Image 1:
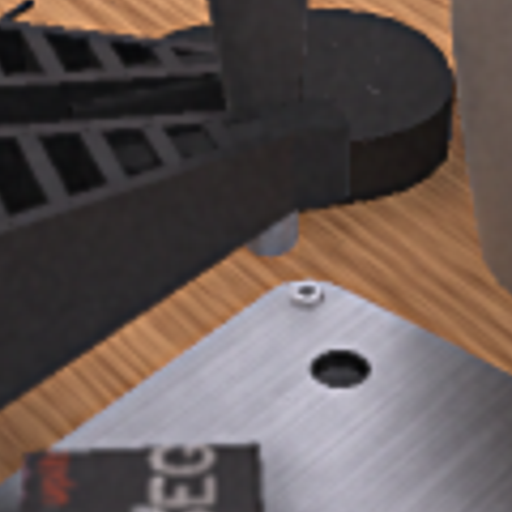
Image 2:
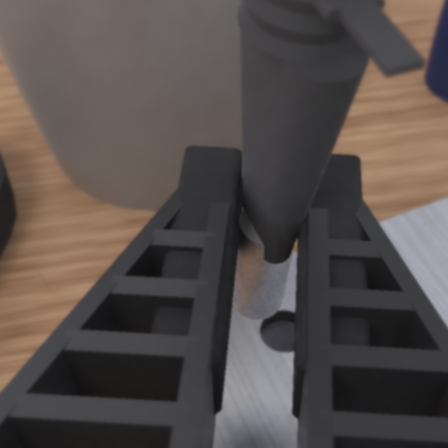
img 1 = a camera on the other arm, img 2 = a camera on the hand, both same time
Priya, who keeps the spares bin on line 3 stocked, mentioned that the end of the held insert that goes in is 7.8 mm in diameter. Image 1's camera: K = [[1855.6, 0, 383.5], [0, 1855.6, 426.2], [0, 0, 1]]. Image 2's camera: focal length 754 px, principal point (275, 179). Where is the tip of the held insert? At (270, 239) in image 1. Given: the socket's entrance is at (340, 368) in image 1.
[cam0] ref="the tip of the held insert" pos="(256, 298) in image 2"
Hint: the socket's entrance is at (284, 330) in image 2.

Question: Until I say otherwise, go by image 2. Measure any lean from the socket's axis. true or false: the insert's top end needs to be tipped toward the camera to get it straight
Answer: false
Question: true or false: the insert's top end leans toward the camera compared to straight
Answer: true
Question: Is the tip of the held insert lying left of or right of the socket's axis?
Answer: Left
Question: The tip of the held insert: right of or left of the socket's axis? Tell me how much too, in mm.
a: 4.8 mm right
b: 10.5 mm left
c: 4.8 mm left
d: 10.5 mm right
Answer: c
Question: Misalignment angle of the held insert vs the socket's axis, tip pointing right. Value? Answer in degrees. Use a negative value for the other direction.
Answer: -4
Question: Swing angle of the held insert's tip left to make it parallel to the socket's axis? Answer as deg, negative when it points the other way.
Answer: -4
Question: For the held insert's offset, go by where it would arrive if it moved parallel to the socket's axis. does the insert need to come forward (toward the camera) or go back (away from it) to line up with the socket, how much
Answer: back, 8.6 mm
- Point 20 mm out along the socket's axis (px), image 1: (341, 257)
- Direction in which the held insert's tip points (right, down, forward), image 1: [-0.01, 0.69, 0.73]
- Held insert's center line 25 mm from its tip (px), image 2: (274, 190)
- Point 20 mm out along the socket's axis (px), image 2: (289, 262)
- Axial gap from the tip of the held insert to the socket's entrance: 22.1 mm
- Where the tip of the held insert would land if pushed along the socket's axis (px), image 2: (254, 372)
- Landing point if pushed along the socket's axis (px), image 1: (273, 363)
